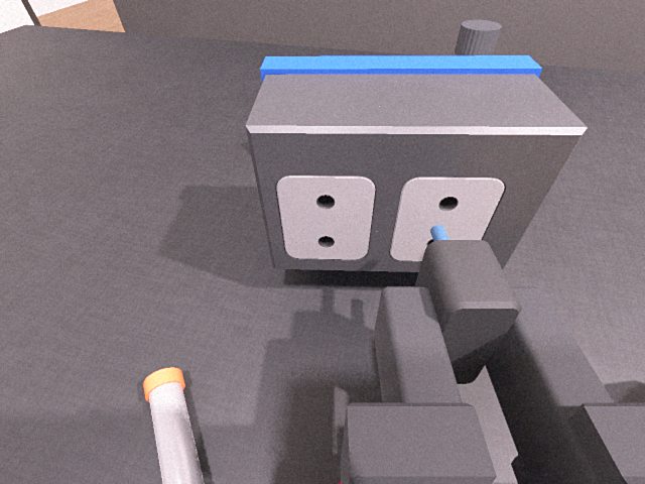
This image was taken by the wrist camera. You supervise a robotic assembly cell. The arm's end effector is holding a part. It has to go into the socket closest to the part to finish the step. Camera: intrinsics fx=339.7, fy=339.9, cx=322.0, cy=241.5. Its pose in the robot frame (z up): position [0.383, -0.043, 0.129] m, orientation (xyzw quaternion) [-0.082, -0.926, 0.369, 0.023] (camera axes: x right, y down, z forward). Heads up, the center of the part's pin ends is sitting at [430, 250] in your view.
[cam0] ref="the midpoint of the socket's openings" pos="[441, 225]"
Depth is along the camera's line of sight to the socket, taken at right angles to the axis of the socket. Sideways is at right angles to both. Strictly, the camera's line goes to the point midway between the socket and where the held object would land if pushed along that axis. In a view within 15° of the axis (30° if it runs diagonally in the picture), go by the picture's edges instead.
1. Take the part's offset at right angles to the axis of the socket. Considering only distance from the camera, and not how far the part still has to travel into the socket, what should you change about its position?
Move it closer to the camera
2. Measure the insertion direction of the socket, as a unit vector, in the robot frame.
[-0.21, -0.98, 0.00]
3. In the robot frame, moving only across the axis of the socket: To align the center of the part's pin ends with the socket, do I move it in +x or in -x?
-x
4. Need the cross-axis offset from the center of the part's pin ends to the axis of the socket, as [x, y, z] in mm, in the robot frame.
[-4.0, 0.9, 4.6]
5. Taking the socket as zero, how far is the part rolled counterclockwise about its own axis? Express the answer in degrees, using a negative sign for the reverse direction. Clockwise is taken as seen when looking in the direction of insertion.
-1
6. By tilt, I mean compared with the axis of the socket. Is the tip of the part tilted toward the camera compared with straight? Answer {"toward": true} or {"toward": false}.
{"toward": false}
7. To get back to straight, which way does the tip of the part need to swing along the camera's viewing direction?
Toward the camera
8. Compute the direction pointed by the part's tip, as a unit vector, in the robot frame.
[-0.17, -0.98, -0.07]
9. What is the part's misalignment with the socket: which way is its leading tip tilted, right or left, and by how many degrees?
Left, 4 degrees
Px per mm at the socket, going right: 3.1
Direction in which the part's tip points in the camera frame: [0.00, -0.68, 0.74]
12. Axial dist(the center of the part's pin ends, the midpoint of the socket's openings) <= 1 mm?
No
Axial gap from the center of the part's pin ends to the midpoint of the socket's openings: 7.6 mm
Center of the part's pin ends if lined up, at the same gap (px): [446, 241]
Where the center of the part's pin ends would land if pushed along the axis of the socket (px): [426, 234]
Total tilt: 5°
